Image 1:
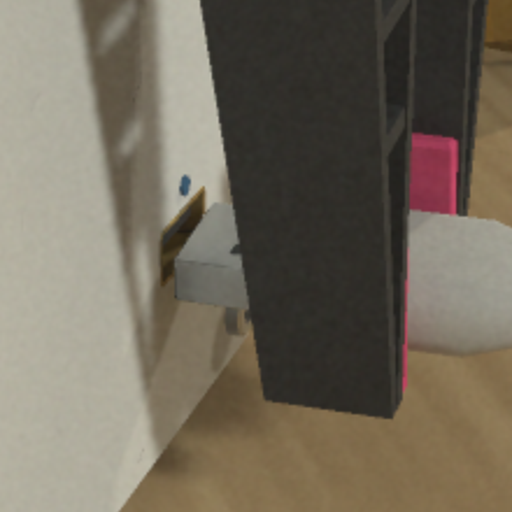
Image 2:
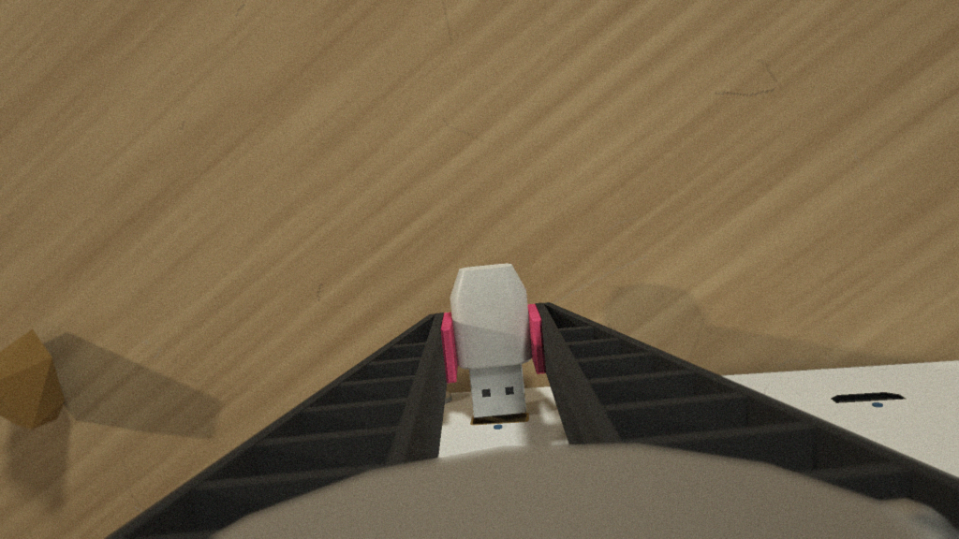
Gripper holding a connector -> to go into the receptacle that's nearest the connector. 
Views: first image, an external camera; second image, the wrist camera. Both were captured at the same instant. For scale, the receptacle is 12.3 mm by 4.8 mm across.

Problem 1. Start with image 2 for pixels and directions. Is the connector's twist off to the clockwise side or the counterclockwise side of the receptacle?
counterclockwise
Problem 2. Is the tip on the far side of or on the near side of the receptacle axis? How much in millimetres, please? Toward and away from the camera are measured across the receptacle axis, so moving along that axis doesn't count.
Far side, 1.3 mm
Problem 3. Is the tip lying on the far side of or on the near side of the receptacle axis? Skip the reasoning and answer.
Far side
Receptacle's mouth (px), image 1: (183, 235)
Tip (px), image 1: (193, 250)
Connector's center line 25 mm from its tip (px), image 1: (447, 283)
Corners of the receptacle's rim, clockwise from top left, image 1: (203, 189), (203, 235), (161, 283), (161, 236)
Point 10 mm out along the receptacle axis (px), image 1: (283, 248)
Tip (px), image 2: (499, 412)
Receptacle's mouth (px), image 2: (499, 418)
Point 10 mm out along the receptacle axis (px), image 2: (495, 376)
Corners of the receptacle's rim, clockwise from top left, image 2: (474, 416), (527, 413), (526, 421), (472, 424)
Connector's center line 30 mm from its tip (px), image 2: (487, 284)
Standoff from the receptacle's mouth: 1.1 mm
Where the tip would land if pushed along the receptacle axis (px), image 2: (500, 416)
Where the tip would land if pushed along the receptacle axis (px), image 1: (183, 248)
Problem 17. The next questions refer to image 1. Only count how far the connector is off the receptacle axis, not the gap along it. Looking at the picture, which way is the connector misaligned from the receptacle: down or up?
Down
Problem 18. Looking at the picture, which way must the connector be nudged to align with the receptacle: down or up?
Up
